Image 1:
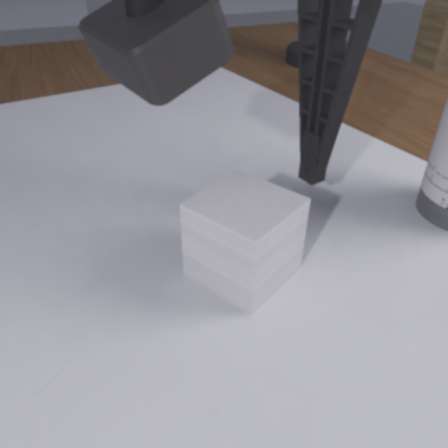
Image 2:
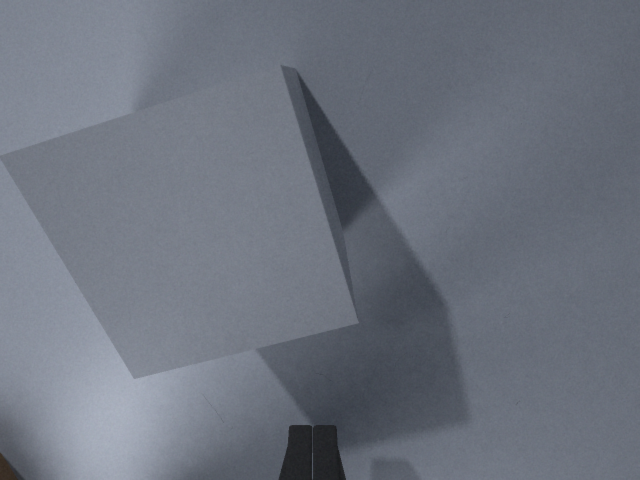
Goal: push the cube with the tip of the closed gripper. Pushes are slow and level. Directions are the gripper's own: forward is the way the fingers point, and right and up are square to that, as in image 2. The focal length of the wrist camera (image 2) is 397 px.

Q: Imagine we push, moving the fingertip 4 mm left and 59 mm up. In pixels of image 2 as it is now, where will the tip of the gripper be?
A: (297, 245)

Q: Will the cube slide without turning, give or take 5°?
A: No
